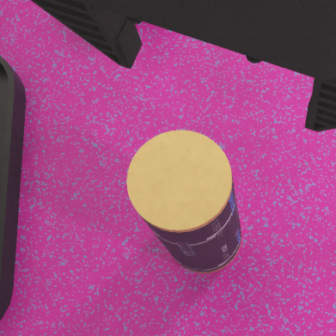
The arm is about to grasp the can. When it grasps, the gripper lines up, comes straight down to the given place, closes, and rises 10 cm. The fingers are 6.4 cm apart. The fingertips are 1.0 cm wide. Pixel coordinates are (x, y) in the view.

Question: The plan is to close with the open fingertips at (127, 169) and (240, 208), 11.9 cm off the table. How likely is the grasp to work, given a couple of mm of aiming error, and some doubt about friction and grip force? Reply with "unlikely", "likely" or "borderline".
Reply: likely
